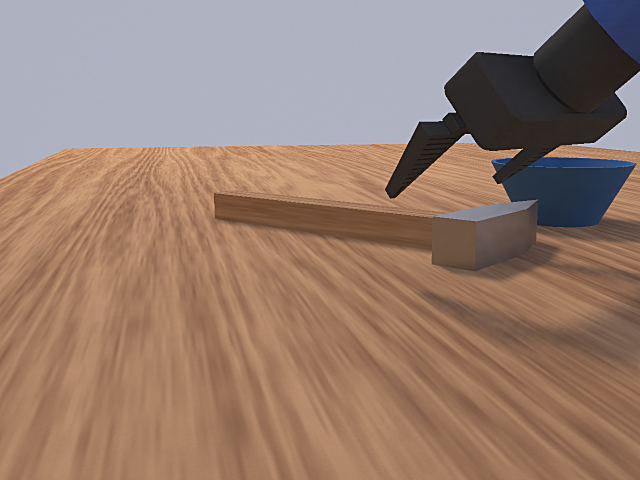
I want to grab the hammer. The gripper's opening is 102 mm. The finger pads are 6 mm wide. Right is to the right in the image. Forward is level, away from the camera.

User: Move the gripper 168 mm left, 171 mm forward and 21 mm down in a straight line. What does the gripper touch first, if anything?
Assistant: Nothing
